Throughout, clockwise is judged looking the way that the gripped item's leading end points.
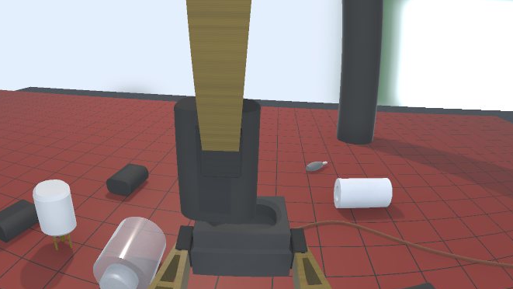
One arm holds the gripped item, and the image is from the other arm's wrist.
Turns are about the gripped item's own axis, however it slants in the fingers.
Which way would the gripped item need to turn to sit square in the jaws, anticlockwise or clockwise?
Anticlockwise
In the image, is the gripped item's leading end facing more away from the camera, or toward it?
Away
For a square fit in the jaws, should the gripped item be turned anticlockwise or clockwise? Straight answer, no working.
Anticlockwise
